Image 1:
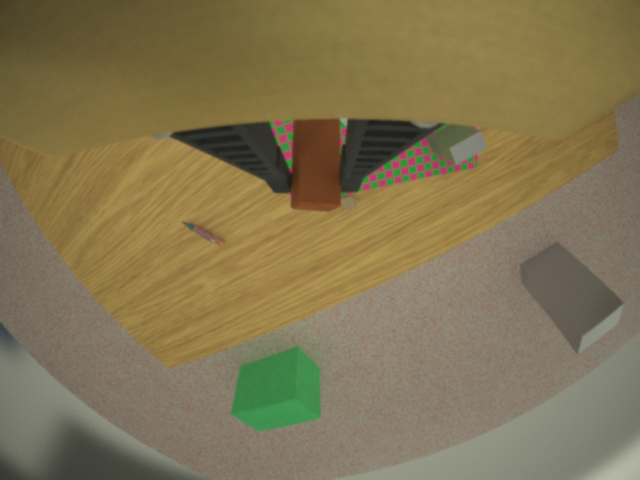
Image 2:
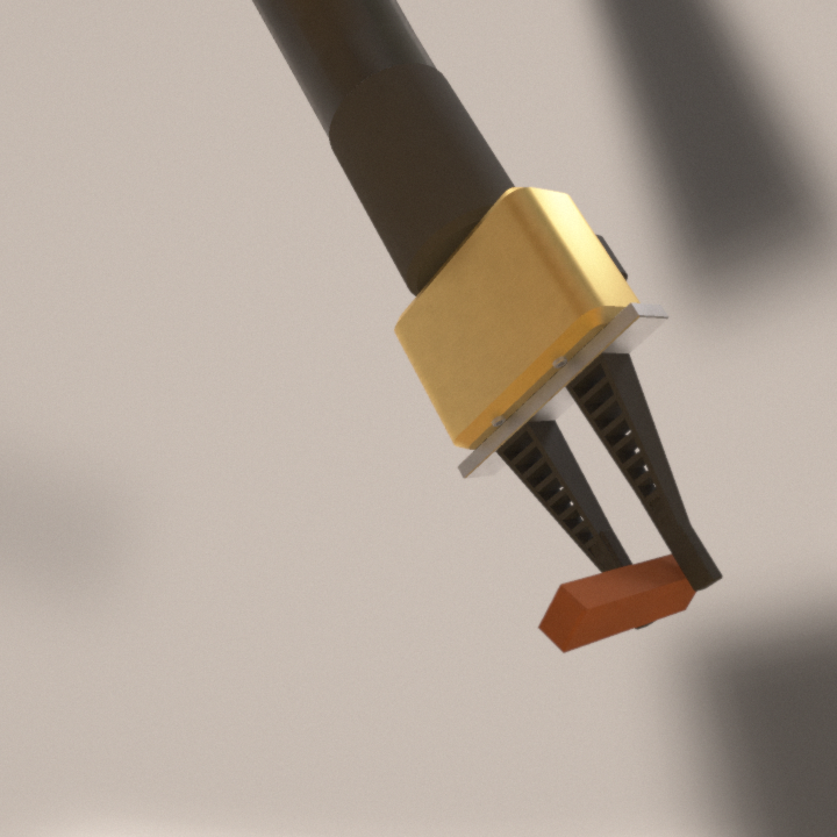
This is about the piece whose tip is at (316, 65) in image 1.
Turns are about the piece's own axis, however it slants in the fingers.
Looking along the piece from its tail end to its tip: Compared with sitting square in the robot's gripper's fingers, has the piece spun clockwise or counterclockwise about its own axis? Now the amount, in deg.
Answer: Clockwise, 22°
